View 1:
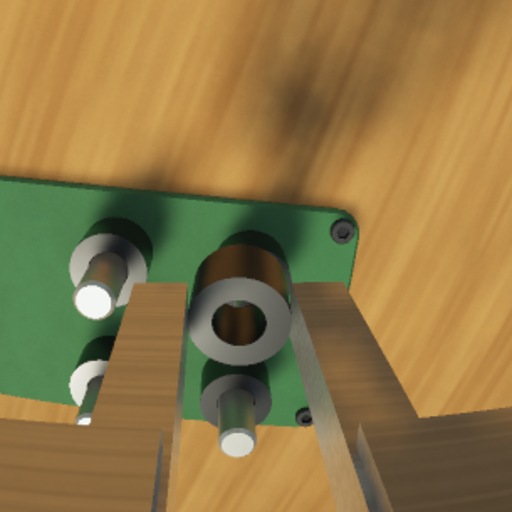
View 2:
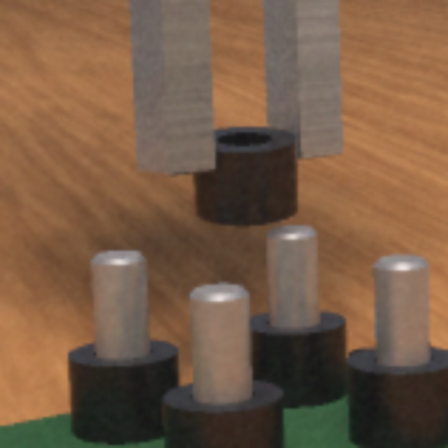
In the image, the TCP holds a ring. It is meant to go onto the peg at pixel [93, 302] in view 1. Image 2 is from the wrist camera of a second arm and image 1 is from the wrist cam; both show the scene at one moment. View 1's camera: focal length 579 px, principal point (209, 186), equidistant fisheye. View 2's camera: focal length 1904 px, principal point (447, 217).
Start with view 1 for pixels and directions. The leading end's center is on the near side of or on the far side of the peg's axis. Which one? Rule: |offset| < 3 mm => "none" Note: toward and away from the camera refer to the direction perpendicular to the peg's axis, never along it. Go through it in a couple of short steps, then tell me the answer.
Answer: View 1: leading end at (240, 286), peg at (93, 302)
View 2: leading end at (246, 211), peg at (118, 254)
Let g be the gap along the axis, d the offset away from view 1's camera, and s the offset to the right in view 1
s ≈ 30.0 mm
In view 1 it looks -15.6 mm out along the axis: 0.47 g + 0.85 d - 0.22 s = -15.6
In view 2 it looks 7.0 mm out along the axis: 0.98 g - 0.19 d + 0.07 s = 7.0
Solving: g = 2.7 mm, d = -12.1 mm
=> near side
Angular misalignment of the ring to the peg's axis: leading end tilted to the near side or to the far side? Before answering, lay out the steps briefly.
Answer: If it were straight, the ring would be seen about 24° from end-on
It's seen about 29° from end-on
Its rear end leans 29 - 24 = 5° to the far side, so its leading end points to the near side
=> near side
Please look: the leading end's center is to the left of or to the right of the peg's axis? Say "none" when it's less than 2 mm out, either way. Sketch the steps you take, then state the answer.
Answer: Leading end at (240, 286), peg at (93, 302)
Gap along the axis ≈ 2.8 mm
Pushed straight on, it lands at (240, 281)
Its miss has a component of 140.3 px right
Scale that way ≈ 4.67 px/mm
Offset = 140.3 / 4.67 = 30.0 mm
=> right
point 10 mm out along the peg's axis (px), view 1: (83, 323)
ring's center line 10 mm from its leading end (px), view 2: (245, 161)
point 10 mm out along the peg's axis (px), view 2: (115, 199)
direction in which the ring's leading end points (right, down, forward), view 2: [0.00, 0.96, 0.29]
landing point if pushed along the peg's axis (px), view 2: (247, 225)
